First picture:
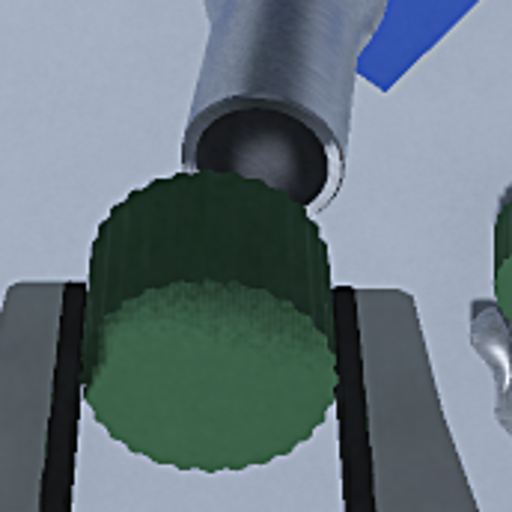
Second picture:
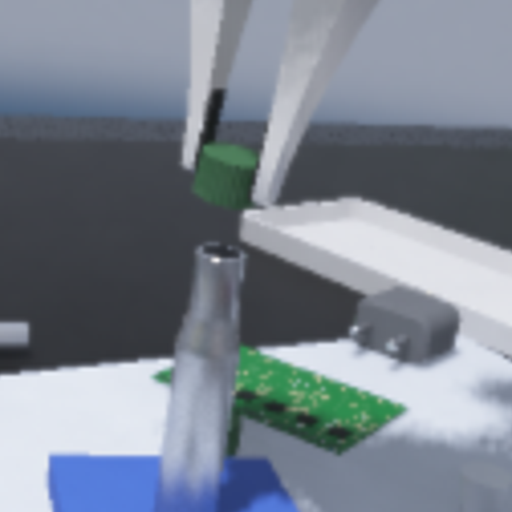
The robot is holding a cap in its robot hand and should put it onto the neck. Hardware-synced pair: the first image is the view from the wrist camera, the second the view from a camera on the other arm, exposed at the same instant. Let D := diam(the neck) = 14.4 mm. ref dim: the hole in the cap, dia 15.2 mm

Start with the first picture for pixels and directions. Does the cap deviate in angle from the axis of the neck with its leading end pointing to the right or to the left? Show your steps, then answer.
Leading end at [209, 265]
10 mm back along its center line: [208, 355]
If it were straight, that would be at [191, 353]
The difference has a component of 17.5 px to the right
At about 13.35 px/mm, that's 17.5 / 13.35 = 1.3 mm
Its tail end leans asin(1.3 / 10) = 7° that way, so its leading end points to the left
Answer: Left

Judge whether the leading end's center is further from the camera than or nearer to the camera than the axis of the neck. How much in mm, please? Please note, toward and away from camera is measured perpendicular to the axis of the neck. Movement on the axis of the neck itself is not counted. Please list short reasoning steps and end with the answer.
The first picture: leading end at [209, 265], neck at [261, 162]
The second picture: leading end at [226, 196], neck at [221, 252]
Let g be the gap along the axis, d the offset away from the first picture's camera, and s the offset to the right in the first picture
s ≈ -2.7 mm
In the first picture it looks 8.7 mm out along the axis: 0.62 g + 0.79 d + 0.01 s = 8.7
In the second picture it looks 16.0 mm out along the axis: 0.96 g - 0.2 d - 0.21 s = 16.0
Solving: g = 15.8 mm, d = -1.3 mm
Answer: Nearer, 1.3 mm

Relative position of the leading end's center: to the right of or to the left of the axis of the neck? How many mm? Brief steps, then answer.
Leading end at [209, 265], neck at [261, 162]
Gap along the axis ≈ 15.9 mm
Pushed straight on, it lands at [234, 144]
Its miss has a component of 30.6 px to the left
Scale that way ≈ 11.48 px/mm
Offset = 30.6 / 11.48 = 2.7 mm
Answer: Left, 2.7 mm
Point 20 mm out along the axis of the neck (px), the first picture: [233, 320]
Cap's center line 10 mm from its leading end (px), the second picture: [234, 163]
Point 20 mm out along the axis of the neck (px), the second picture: [230, 184]
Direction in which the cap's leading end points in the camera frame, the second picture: [-0.20, 0.90, 0.39]
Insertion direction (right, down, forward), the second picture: [-0.11, 0.95, 0.30]
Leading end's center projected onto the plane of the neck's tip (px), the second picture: [218, 248]

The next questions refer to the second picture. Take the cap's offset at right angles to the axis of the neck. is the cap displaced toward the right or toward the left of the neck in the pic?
toward the left
